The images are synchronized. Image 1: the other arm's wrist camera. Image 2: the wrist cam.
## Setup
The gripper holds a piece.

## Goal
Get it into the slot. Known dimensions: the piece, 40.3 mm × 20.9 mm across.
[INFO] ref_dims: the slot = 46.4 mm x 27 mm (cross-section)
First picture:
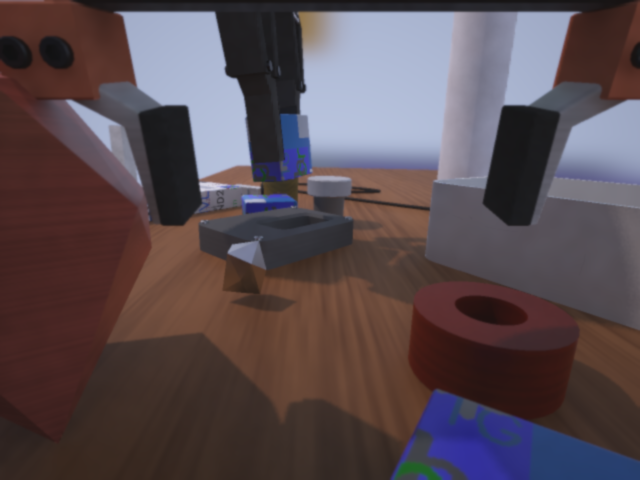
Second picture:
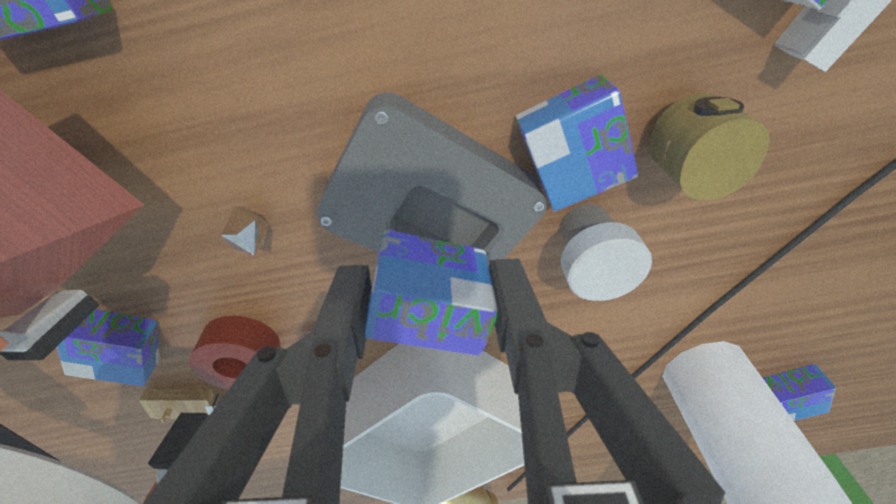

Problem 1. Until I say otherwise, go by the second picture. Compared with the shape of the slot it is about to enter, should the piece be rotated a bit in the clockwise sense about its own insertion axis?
Yes
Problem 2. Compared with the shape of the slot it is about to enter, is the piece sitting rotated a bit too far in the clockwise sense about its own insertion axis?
No
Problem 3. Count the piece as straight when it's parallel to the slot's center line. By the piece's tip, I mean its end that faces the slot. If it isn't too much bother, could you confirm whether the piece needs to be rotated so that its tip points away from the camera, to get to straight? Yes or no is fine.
No
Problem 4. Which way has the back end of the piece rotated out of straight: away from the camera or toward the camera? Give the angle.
Toward the camera, 6°
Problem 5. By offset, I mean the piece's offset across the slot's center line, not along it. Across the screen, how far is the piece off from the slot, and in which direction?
7.5 mm to the left
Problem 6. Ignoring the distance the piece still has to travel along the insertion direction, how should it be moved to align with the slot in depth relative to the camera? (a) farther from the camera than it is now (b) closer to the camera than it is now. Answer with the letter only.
a
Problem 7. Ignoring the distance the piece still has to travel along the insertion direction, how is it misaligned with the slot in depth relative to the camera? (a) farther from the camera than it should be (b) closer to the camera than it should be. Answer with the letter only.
b
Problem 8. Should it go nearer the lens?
No
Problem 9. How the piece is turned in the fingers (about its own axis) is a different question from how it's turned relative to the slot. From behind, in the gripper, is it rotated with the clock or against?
with
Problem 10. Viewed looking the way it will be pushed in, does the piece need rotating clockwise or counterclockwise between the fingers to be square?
counterclockwise
